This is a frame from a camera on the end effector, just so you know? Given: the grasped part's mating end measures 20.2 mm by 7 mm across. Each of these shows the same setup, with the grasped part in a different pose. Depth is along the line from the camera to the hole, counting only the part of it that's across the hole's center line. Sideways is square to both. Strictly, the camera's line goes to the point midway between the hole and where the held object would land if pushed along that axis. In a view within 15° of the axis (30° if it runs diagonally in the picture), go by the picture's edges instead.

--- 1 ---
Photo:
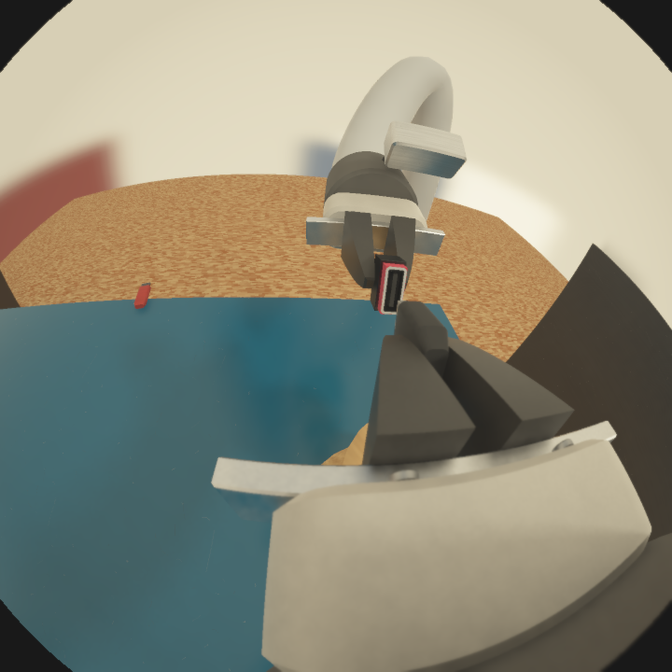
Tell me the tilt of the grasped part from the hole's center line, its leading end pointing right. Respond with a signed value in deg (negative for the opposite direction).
0

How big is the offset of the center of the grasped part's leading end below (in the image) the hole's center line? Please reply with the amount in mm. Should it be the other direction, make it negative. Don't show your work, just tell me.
4.6

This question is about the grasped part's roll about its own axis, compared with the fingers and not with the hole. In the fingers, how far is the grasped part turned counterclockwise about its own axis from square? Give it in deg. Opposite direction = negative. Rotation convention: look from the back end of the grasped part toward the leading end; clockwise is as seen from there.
0

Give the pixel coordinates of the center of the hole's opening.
(393, 291)

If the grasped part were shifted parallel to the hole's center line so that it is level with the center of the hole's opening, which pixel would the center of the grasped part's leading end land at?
(388, 300)

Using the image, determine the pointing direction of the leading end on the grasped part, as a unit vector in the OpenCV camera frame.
[-0.02, -0.45, 0.89]

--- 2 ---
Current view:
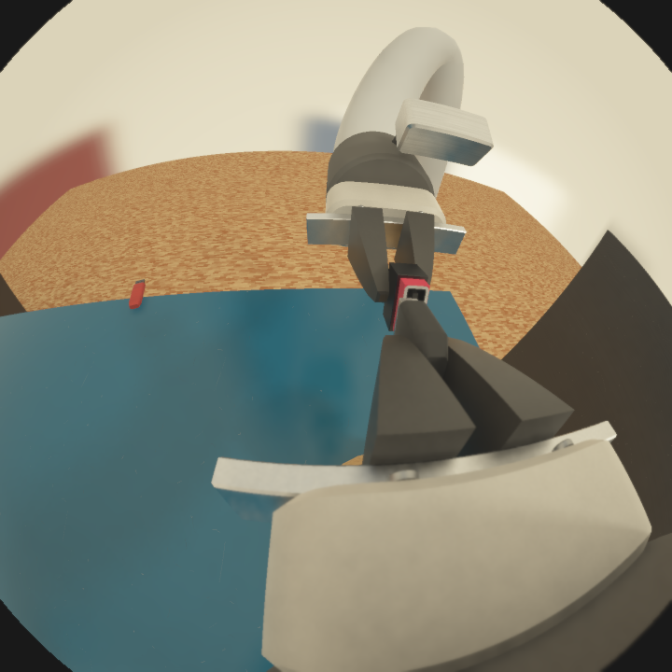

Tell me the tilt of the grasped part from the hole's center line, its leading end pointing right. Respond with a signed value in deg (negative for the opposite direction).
0

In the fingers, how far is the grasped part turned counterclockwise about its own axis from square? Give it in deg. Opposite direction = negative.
0

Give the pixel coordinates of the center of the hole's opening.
(412, 313)

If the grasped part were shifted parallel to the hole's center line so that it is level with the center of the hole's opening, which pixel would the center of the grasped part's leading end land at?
(400, 315)

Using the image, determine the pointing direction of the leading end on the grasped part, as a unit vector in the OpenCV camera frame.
[-0.01, -0.54, 0.84]

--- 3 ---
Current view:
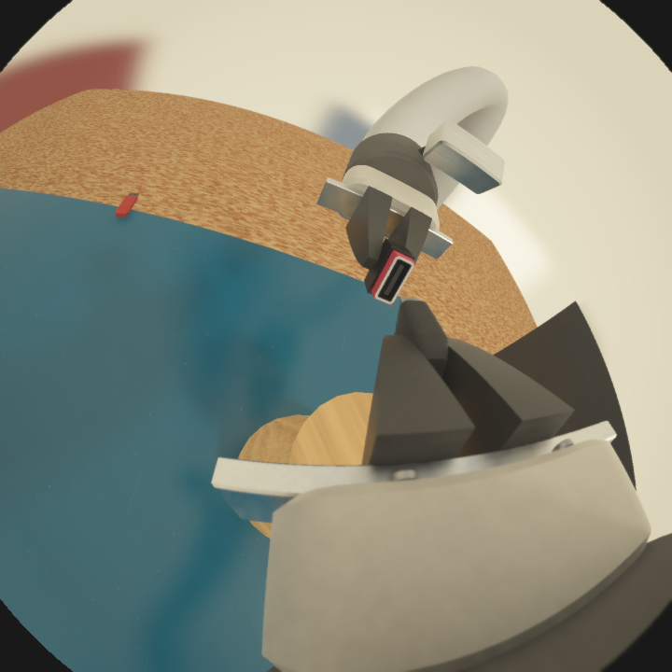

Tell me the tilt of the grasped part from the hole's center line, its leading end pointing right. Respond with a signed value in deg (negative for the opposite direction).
1

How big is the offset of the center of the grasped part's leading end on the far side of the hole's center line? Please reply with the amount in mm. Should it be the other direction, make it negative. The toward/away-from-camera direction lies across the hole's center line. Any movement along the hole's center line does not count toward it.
3.1

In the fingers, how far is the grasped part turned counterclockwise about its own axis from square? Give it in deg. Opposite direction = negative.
0

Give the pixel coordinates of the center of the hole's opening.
(394, 280)

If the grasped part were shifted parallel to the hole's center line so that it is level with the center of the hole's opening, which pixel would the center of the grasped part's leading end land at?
(390, 289)

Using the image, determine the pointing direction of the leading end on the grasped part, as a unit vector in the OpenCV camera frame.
[0.00, -0.56, 0.83]

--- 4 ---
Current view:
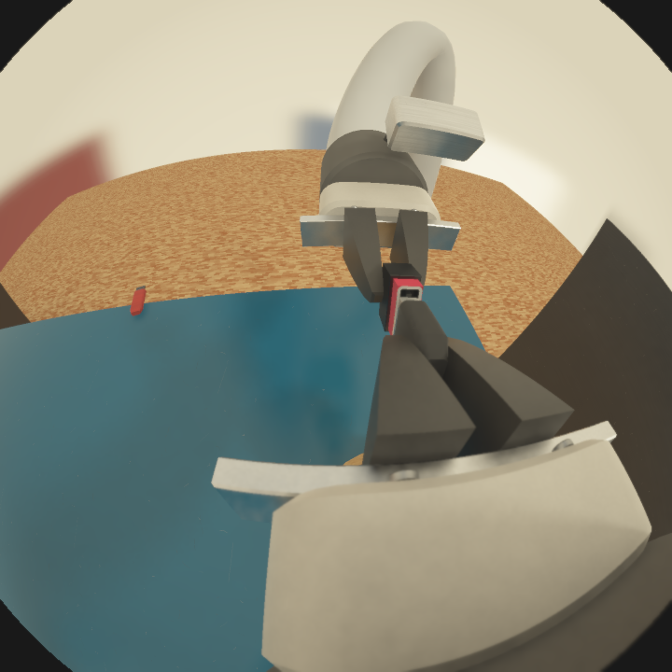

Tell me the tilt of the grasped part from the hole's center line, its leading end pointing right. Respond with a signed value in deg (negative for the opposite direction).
1

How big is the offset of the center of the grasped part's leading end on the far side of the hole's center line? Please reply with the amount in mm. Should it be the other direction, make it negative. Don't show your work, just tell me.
-1.5

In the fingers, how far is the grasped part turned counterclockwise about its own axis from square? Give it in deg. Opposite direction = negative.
0

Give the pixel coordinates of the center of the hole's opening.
(406, 313)

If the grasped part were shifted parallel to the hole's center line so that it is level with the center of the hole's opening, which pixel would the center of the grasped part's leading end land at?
(400, 313)

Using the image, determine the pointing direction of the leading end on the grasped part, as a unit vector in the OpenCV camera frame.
[-0.01, -0.56, 0.83]

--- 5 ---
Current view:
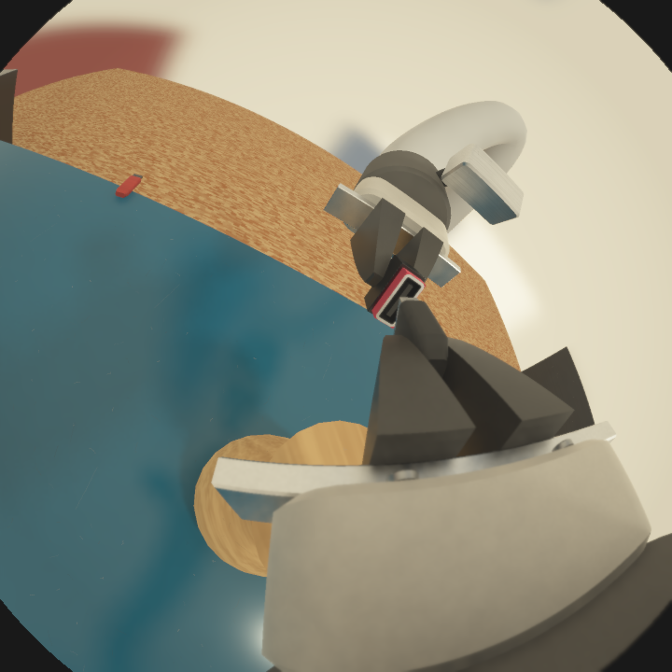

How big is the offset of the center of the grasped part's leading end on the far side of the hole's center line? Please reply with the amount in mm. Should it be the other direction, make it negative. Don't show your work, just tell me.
2.1

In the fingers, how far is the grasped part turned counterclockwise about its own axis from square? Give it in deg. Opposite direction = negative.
0

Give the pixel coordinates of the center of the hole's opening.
(400, 301)

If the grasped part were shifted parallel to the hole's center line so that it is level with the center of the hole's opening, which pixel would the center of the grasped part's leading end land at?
(397, 308)

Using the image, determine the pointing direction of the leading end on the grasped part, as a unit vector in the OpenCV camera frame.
[-0.01, -0.56, 0.83]

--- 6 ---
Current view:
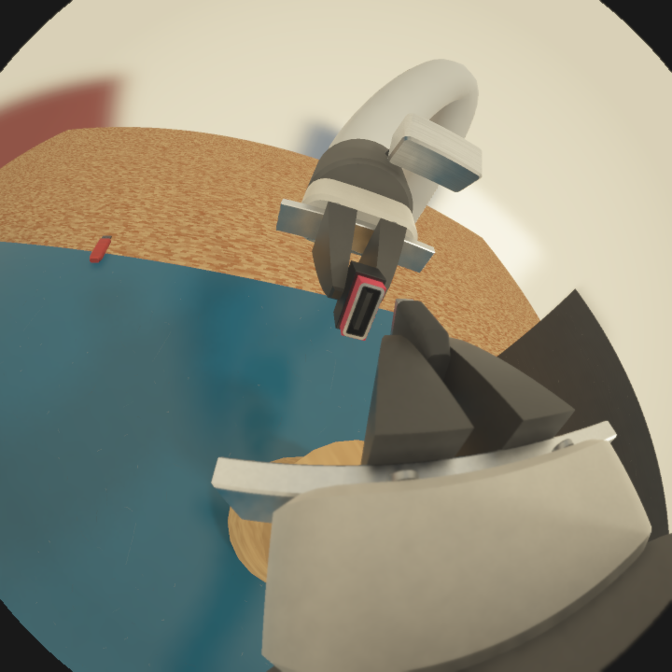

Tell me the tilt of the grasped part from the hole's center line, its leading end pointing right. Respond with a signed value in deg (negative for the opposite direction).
-1

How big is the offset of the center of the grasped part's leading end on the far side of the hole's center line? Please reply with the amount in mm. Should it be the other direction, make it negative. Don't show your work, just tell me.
7.5

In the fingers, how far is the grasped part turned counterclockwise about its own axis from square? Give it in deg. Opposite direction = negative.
0

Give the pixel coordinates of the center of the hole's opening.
(363, 312)

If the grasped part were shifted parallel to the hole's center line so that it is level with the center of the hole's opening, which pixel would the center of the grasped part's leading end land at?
(396, 315)

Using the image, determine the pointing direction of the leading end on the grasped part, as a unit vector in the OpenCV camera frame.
[-0.08, -0.51, 0.86]

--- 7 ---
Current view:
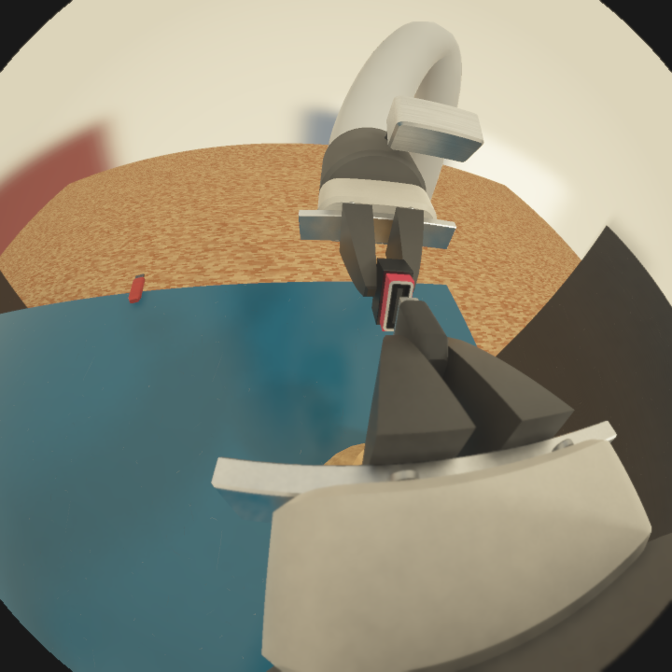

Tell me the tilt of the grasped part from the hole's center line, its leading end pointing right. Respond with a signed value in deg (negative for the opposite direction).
0

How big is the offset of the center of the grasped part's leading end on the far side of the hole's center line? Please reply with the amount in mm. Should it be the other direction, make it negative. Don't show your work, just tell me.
0.0

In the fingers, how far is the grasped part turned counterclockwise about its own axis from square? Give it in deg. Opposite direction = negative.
0

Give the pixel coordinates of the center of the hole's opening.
(398, 307)

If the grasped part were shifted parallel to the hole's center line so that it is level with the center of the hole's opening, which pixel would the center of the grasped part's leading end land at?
(398, 307)

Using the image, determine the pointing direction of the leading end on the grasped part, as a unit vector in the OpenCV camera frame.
[-0.01, -0.56, 0.83]

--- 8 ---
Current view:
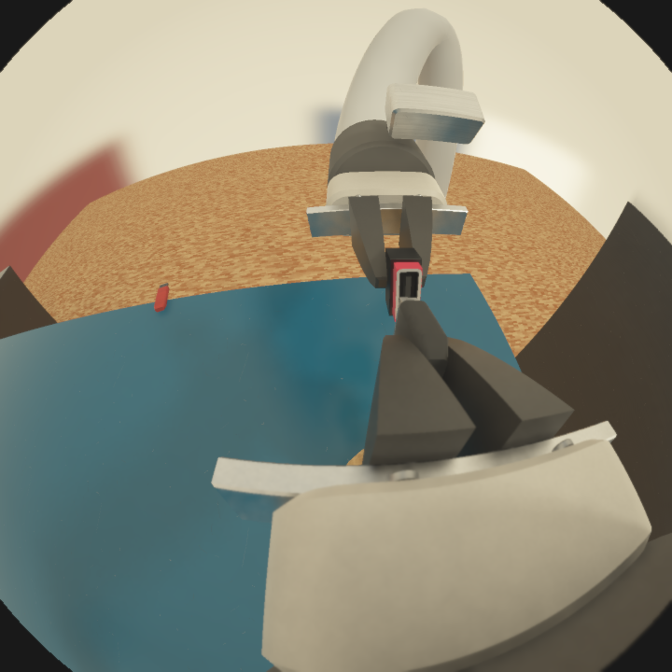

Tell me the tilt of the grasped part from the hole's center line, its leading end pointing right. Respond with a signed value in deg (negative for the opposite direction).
-4

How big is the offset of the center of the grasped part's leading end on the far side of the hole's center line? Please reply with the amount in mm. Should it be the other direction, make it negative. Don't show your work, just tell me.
4.0

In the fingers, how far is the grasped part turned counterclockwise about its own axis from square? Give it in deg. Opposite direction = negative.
0

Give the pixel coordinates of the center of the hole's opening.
(408, 296)

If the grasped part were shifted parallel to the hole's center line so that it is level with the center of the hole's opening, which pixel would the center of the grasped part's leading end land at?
(400, 308)

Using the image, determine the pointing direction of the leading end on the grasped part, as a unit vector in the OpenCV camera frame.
[-0.01, -0.56, 0.83]
